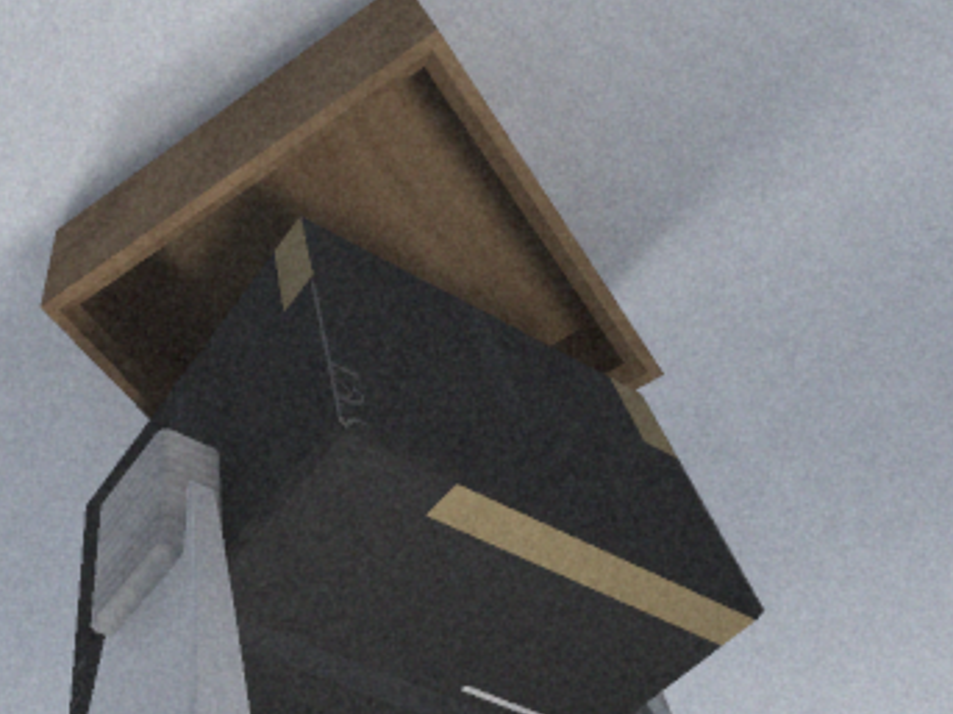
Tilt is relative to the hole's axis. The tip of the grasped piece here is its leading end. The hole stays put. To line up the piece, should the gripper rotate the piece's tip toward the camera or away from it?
Rotate the tip 4° away from the camera.
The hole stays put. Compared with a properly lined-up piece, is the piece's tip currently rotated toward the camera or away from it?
The tip is rotated 4° toward the camera.
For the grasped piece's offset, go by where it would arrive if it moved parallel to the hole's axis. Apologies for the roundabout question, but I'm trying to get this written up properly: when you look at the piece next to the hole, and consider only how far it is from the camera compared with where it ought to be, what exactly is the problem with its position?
It's too far from the camera
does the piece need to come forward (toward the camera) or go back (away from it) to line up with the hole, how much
forward, 12 mm
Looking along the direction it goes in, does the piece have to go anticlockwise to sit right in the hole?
No
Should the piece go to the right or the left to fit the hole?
It should go to the right.
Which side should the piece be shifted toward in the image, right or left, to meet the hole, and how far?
Right, 4 mm
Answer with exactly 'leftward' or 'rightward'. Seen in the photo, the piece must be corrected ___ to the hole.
rightward
